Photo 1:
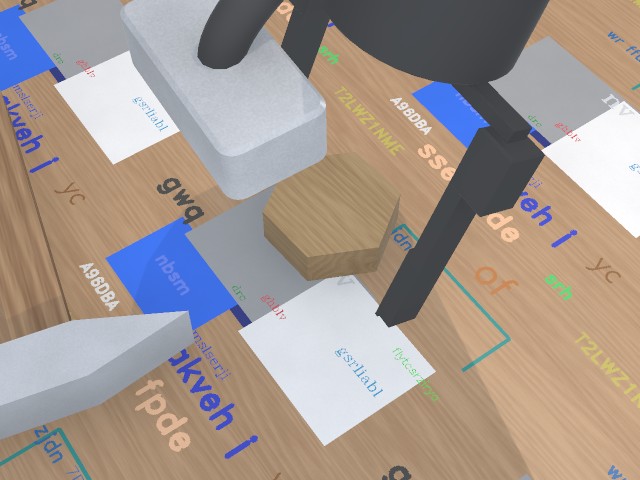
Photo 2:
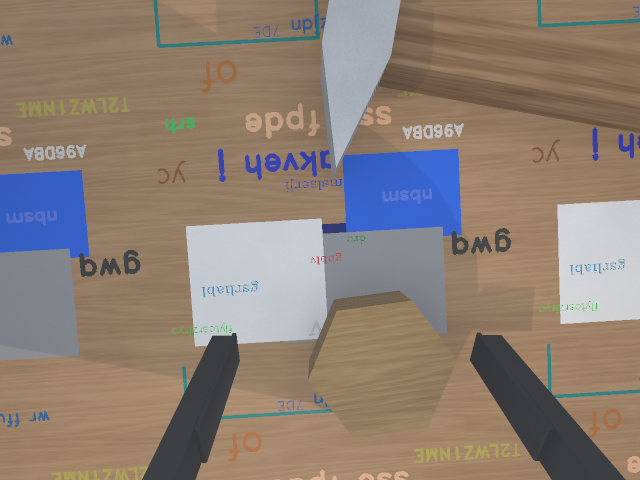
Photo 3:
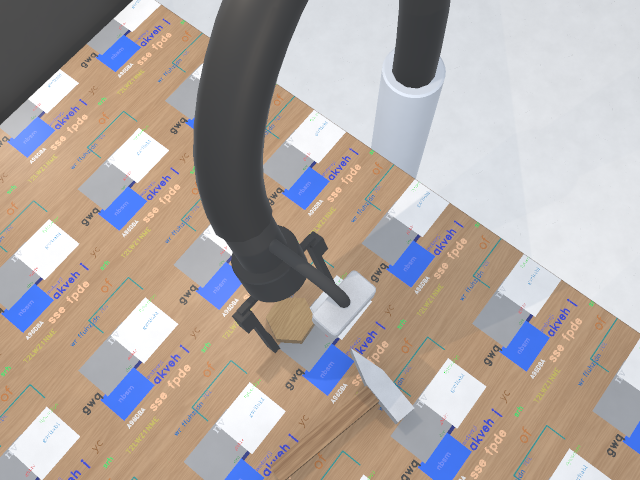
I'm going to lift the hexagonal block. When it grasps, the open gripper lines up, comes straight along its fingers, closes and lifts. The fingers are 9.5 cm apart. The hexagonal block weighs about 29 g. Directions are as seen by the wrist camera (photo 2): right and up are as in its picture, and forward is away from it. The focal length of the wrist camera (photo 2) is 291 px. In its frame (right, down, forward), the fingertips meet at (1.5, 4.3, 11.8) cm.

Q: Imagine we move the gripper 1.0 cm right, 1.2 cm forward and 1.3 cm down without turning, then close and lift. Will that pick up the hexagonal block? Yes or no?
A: Yes

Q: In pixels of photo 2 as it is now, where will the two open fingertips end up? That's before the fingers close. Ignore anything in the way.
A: (268, 365) and (481, 365)

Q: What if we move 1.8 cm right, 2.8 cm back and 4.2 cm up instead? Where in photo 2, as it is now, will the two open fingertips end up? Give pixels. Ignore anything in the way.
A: (271, 243) and (577, 244)
